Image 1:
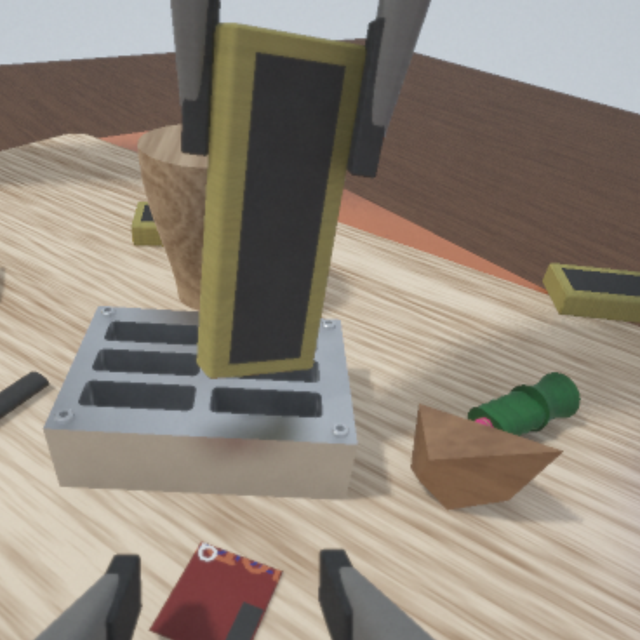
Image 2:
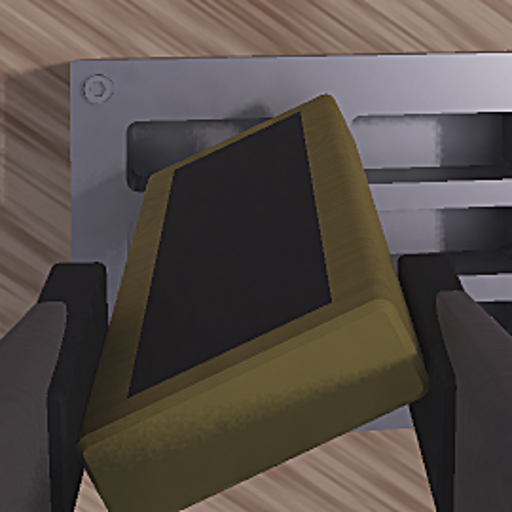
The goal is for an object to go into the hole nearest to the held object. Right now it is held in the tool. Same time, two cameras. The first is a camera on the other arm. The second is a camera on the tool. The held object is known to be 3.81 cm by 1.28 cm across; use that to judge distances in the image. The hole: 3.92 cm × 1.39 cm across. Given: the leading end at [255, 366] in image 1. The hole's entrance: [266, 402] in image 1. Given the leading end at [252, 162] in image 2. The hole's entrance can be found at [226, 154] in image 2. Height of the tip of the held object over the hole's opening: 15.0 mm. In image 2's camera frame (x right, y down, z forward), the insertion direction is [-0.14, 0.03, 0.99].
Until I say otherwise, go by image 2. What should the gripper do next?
Tilt the object's tail end 3.2° to the right and 11.3° toward the top of the picture, pivoting on its leading end. Twist it 25.1° clockwise, as seen from its tail end. Shift the object 4.3 mm to the left. Then guide it straight in.
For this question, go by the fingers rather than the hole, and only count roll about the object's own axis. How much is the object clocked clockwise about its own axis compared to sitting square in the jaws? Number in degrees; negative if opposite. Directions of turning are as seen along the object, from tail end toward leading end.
-25.1
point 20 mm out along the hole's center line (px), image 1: [269, 355]
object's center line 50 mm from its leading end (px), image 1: [273, 210]
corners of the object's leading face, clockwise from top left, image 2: [151, 178], [327, 96], [352, 146], [177, 228]
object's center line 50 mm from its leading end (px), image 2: [253, 267]
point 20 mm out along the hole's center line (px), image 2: [230, 164]
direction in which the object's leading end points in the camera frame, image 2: [-0.08, -0.16, 0.98]
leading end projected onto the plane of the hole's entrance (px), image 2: [247, 154]
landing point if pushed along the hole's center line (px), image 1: [254, 400]
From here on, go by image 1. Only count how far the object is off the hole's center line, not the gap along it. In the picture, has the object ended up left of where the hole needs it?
Yes
